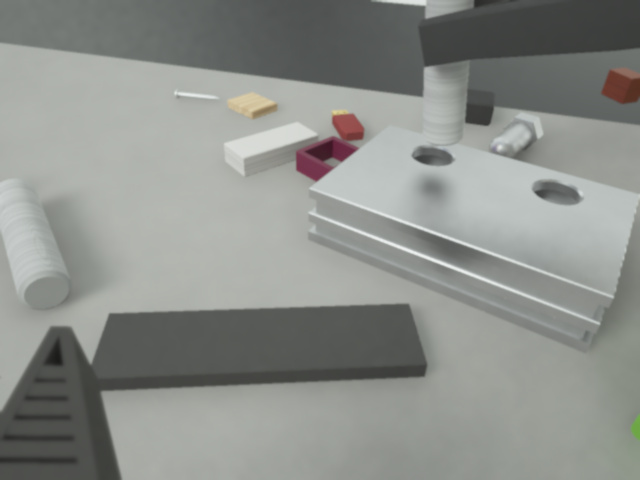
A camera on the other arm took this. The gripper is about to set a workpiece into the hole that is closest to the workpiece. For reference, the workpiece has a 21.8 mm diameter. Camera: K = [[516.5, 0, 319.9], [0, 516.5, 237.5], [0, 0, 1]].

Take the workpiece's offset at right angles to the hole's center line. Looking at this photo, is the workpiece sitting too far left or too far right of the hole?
It's sitting too far right.

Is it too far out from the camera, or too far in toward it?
Too far in toward the camera, 7 mm.

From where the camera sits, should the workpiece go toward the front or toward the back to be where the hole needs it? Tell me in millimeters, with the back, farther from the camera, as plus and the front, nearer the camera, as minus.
+7 mm

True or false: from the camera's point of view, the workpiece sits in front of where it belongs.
True

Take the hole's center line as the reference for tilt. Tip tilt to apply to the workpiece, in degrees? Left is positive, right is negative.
+7°
